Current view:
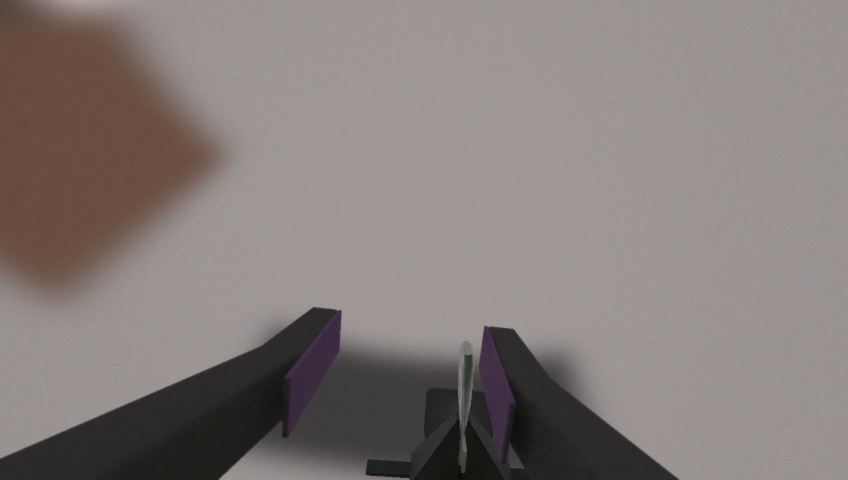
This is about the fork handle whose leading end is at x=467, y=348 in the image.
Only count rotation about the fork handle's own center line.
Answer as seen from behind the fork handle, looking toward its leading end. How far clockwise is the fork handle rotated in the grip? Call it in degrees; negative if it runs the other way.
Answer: 6.5
